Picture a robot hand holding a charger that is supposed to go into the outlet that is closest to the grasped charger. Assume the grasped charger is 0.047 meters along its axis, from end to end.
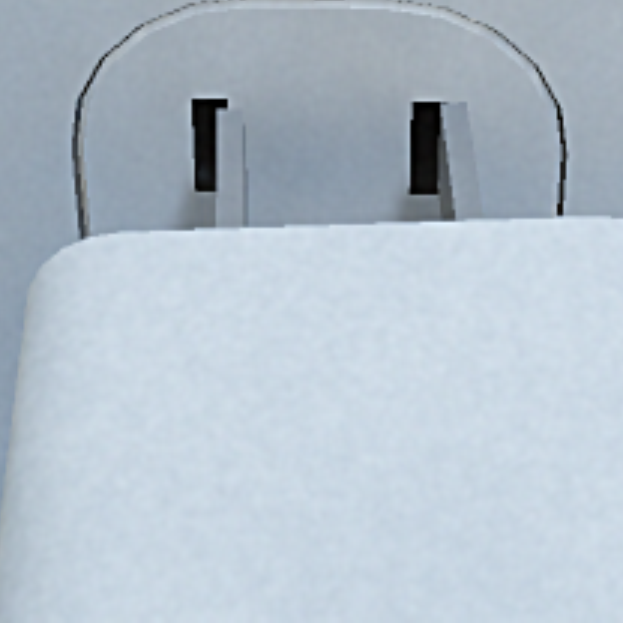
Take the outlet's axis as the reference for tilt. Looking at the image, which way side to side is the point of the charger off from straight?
Left
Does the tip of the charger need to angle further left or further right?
Further right
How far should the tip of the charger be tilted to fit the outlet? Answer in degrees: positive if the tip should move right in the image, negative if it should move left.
+4°
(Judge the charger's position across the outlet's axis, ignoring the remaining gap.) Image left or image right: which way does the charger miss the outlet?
Image right
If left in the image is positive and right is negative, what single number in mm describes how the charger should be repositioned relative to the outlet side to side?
+1.3 mm
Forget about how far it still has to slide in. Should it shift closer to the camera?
No
